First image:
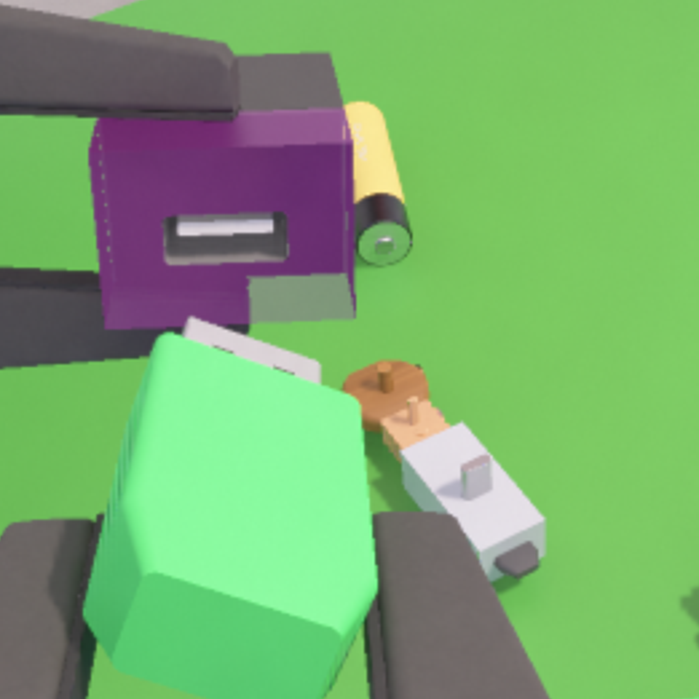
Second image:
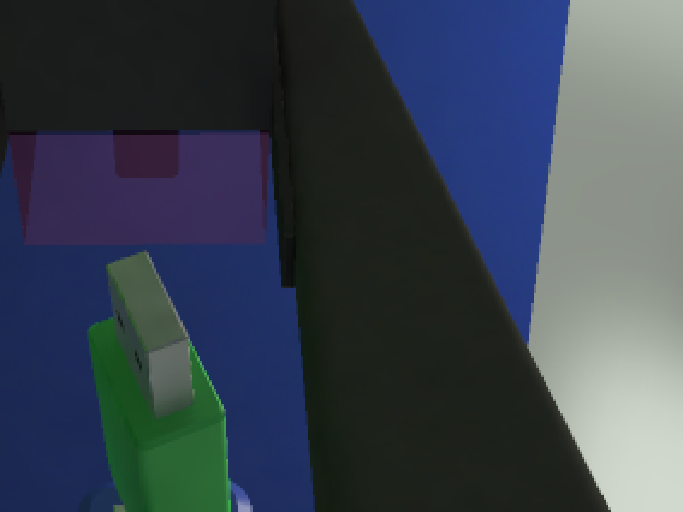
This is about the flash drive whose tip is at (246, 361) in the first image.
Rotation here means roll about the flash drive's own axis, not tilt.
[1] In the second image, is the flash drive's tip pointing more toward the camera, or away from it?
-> toward

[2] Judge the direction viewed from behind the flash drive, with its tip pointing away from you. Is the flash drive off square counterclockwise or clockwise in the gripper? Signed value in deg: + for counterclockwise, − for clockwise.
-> -21

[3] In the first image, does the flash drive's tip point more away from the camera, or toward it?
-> away

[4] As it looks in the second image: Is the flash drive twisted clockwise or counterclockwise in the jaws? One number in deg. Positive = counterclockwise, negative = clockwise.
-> 21
